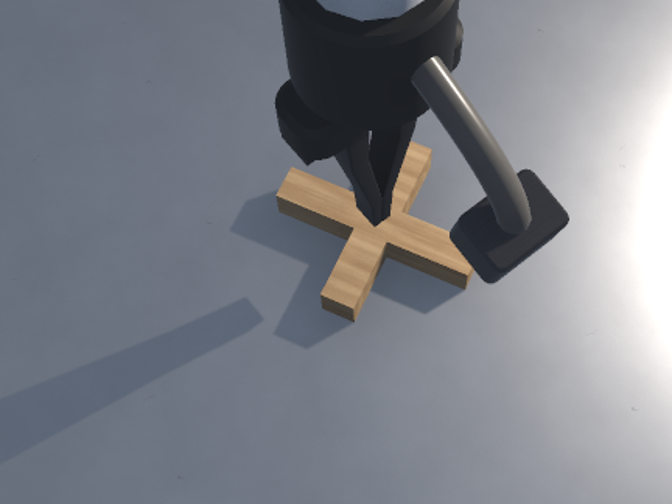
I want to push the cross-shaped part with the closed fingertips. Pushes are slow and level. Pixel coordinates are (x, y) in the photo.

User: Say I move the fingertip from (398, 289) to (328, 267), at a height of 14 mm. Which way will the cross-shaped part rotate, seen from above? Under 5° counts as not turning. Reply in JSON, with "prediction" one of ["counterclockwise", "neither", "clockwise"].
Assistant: {"prediction": "clockwise"}

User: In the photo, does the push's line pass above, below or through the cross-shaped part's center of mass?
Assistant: Below it

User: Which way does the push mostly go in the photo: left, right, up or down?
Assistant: left
